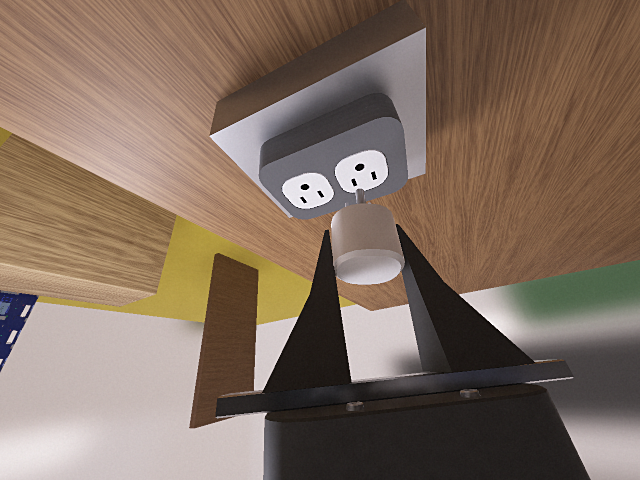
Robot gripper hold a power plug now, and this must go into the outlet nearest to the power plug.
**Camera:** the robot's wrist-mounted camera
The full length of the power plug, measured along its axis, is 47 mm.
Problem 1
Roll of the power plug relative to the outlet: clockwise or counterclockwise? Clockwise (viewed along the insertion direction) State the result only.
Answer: clockwise
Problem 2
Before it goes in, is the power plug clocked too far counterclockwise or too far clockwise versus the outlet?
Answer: clockwise
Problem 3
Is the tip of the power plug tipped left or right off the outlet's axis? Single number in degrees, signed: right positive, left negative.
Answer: 3
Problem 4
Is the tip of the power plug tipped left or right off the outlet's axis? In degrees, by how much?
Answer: right, 3°
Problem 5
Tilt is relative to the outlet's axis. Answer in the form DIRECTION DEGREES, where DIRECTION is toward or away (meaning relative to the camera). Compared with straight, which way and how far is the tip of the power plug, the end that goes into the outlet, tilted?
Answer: away 10
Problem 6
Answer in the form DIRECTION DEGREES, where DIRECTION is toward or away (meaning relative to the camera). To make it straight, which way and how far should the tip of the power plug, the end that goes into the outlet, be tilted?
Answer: toward 10
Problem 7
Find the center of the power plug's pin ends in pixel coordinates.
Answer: x=358, y=199
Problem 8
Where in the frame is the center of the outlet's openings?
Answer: x=362, y=173
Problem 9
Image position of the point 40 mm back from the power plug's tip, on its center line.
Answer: x=366, y=258
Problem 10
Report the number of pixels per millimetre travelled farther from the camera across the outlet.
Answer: 1.1
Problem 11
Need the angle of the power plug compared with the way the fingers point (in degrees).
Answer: 11°
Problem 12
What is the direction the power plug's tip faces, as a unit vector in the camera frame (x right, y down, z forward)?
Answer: [0.01, -0.79, 0.62]
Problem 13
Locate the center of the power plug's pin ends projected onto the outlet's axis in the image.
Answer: x=368, y=199
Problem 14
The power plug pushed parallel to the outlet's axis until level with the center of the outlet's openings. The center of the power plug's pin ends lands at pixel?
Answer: x=352, y=174
